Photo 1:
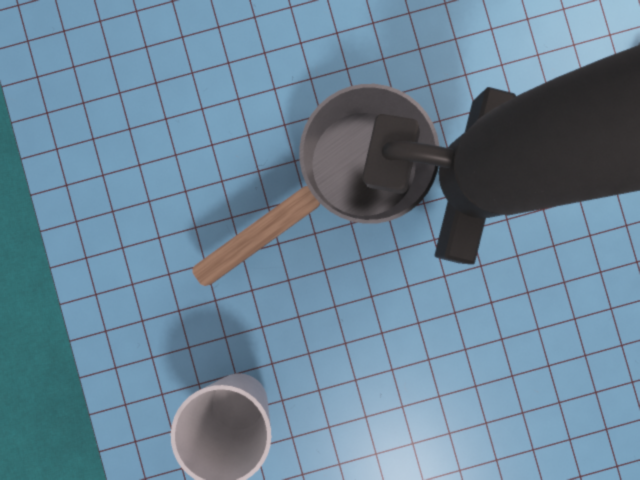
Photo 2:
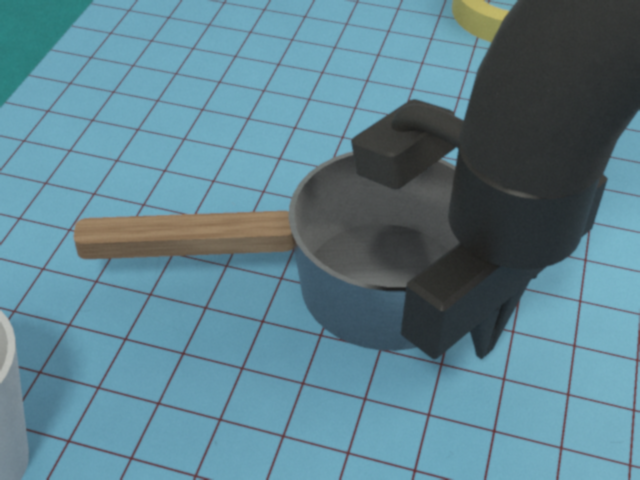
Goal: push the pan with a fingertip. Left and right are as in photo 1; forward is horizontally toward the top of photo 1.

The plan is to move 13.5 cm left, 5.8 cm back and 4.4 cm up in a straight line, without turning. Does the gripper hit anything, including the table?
Yes.
